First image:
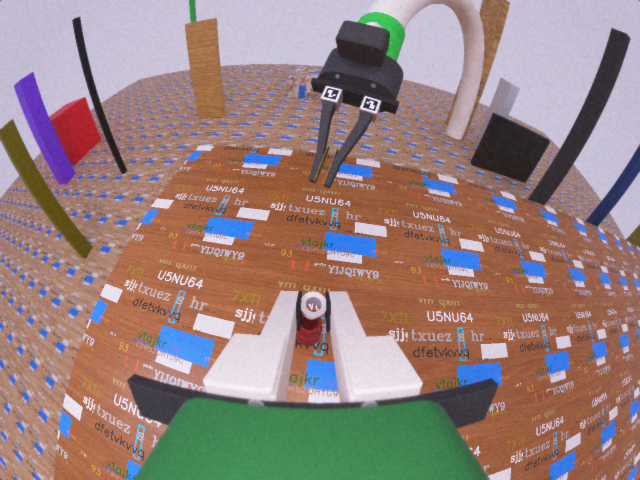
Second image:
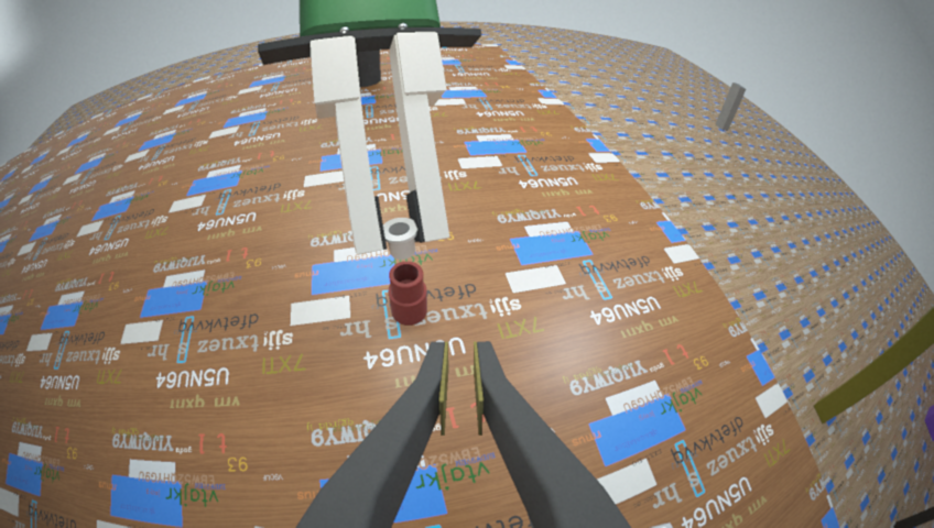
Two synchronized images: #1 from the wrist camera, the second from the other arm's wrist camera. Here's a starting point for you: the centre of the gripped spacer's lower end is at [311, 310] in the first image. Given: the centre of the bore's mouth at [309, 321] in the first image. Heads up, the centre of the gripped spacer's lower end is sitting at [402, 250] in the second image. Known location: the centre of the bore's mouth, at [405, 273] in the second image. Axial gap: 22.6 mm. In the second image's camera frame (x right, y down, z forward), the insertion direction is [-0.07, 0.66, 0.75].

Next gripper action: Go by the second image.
Swing the gripped spacer's rear end 3.9° to the right and 4.5° toward the viewer, pivoting on its lower end. Move the gripped spacer 0.8 mm to the right and 1.7 mm away from the viewer. Then slide it straight in.
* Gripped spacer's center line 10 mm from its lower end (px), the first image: [312, 306]
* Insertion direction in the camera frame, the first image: [-0.07, 0.62, 0.78]
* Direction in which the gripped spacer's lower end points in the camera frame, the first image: [-0.12, 0.54, 0.83]
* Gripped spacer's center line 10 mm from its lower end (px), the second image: [400, 237]
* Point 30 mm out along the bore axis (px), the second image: [403, 239]
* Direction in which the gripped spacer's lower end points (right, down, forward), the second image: [0.01, 0.71, 0.70]
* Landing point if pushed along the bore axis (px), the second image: [404, 275]
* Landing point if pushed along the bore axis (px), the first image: [310, 319]
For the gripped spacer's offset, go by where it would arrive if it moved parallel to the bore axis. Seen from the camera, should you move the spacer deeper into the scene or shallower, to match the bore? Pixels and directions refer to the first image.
Shallower
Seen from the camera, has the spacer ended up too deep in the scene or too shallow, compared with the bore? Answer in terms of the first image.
Too deep
